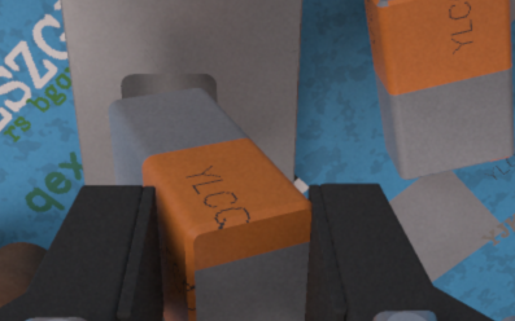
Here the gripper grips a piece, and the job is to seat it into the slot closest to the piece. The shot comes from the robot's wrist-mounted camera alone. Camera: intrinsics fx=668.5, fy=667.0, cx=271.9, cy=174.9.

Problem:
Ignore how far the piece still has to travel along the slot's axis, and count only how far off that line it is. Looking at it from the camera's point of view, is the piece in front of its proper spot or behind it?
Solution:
front

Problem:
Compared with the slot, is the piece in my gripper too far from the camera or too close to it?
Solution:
It's too close to the camera.

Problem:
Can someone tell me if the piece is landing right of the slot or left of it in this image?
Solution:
It's landing left of it.

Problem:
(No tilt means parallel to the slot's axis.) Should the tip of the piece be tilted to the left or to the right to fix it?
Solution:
The tip should be tilted to the right.
